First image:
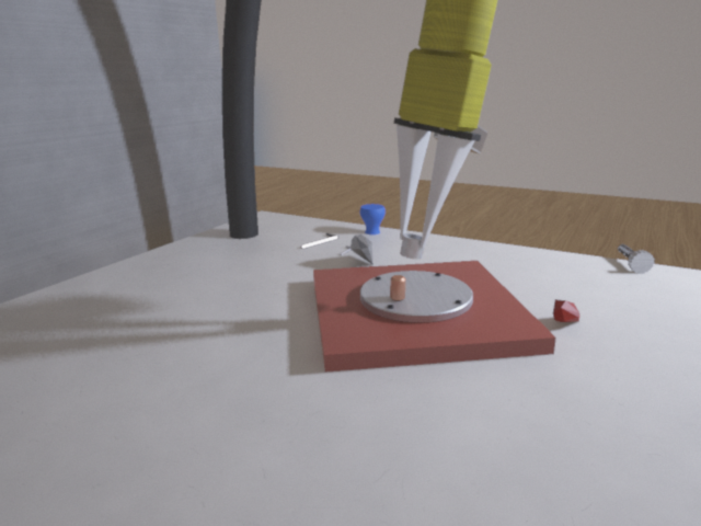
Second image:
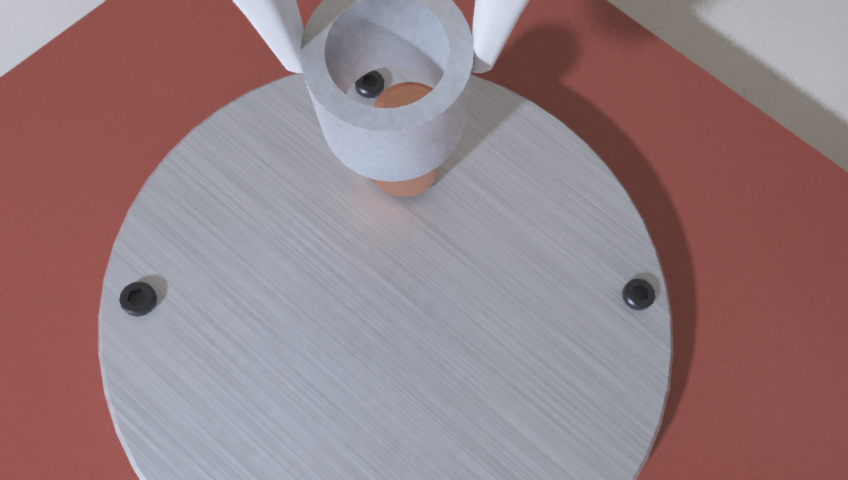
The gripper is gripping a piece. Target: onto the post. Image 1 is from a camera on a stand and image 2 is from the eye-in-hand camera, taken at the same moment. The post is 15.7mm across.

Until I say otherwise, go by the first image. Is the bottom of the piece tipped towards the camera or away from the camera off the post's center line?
Towards

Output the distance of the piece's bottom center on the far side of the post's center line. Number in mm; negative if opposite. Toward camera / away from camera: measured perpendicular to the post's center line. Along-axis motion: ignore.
7

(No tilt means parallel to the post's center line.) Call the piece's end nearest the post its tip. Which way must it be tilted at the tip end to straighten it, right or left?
right

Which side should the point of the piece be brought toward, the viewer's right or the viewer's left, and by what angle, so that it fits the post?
The viewer's right, 9.9°

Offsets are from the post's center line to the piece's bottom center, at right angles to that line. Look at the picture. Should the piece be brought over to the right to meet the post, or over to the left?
left

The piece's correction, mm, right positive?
-13 mm
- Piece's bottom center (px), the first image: [410, 255]
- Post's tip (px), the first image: [398, 277]
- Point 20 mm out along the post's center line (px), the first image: [398, 258]
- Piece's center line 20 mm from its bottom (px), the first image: [414, 236]
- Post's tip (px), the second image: [413, 110]
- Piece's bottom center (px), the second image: [393, 113]
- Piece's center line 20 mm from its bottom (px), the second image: [386, 50]
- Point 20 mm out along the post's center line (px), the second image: [426, 47]
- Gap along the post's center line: 21 mm
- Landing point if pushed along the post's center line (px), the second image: [384, 173]
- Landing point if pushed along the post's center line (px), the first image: [410, 274]

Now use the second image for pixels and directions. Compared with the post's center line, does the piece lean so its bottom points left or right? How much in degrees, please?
Right, 5.5°
